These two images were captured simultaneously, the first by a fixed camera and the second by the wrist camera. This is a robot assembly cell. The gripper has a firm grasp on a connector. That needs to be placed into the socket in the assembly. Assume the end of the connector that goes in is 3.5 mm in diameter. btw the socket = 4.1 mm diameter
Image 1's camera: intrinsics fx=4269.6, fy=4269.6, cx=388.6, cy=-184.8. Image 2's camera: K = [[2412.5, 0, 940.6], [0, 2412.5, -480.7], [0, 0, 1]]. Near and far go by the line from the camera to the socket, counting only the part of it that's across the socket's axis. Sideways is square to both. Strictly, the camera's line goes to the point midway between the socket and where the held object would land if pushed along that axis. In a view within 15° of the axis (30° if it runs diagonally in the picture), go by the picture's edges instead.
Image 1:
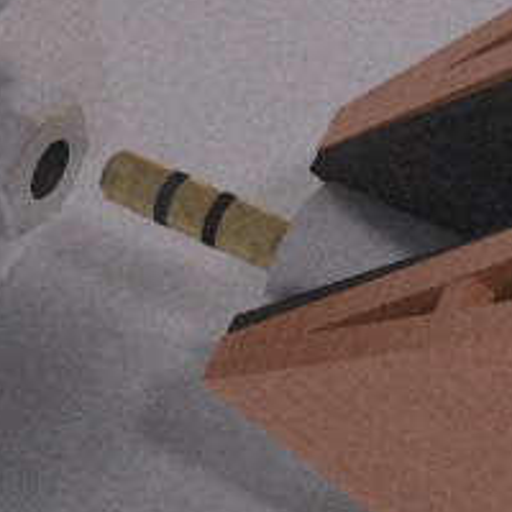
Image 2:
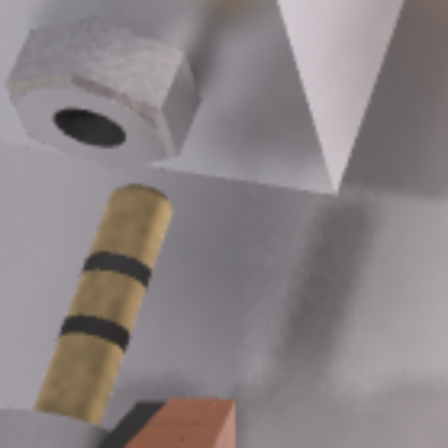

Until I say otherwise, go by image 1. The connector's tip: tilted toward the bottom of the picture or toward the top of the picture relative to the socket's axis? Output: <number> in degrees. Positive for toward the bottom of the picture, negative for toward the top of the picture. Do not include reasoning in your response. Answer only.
1

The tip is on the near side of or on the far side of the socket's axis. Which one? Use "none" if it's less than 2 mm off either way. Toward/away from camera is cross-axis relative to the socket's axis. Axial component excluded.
far side

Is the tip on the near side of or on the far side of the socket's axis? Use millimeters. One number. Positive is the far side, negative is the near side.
4.1

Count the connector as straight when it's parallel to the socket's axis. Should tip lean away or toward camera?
away

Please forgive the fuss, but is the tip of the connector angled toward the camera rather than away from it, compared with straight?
Yes

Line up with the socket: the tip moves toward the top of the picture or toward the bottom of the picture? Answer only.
down
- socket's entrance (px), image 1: (49, 169)
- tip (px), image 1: (110, 171)
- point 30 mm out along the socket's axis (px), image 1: (462, 366)
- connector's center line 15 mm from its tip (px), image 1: (317, 263)
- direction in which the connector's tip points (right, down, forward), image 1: [-0.87, -0.35, 0.35]
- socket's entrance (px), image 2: (89, 127)
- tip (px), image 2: (144, 194)
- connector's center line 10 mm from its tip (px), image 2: (82, 371)
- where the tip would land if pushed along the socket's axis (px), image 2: (157, 162)
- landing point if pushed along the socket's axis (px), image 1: (85, 159)
